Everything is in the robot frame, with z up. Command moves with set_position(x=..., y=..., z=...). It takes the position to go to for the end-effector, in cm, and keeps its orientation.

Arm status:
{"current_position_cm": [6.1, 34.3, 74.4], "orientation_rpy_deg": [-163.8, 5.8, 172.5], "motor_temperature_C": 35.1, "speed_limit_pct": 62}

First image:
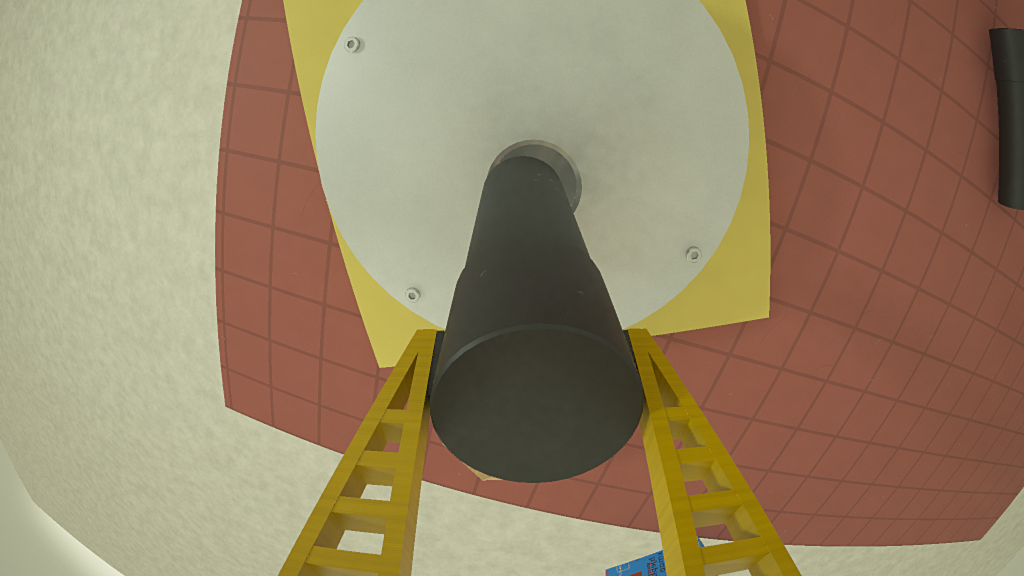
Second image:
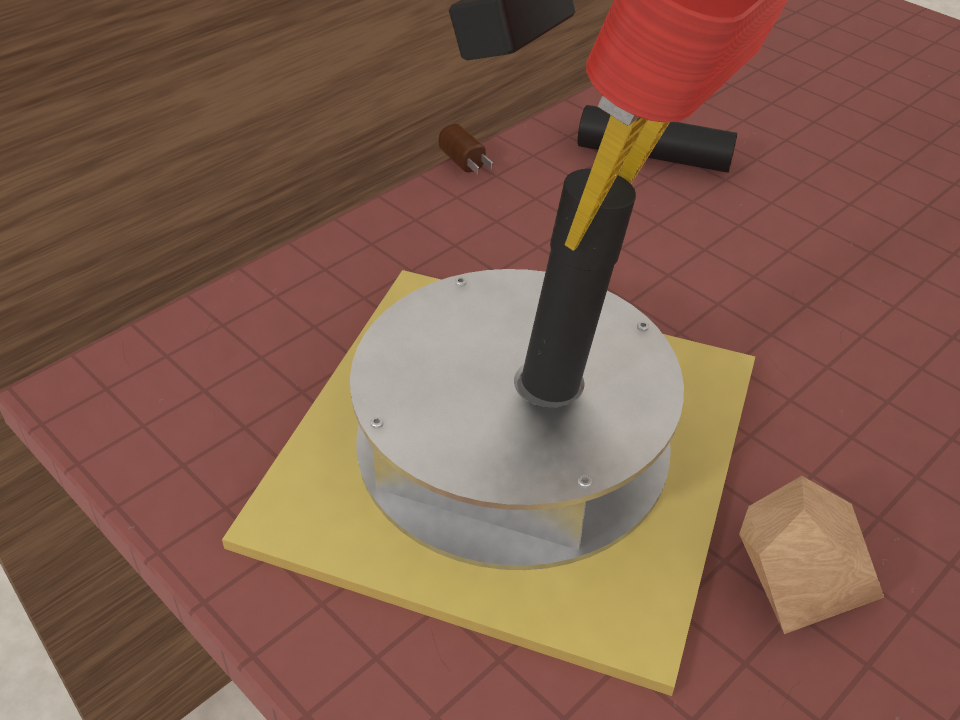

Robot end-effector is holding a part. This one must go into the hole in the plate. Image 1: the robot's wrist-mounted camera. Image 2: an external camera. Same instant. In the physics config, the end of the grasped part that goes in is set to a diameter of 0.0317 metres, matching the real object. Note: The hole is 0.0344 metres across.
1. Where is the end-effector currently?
[6.1, 34.3, 74.4]
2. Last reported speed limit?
62%
